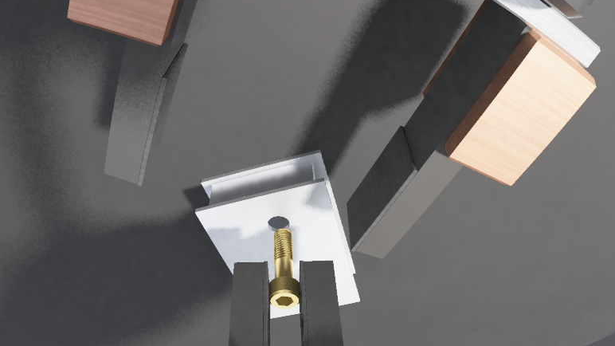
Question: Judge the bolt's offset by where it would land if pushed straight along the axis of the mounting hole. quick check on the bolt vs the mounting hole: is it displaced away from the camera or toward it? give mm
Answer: away from the camera, 3.1 mm
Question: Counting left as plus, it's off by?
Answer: -1.4 mm
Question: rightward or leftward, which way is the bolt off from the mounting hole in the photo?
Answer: rightward
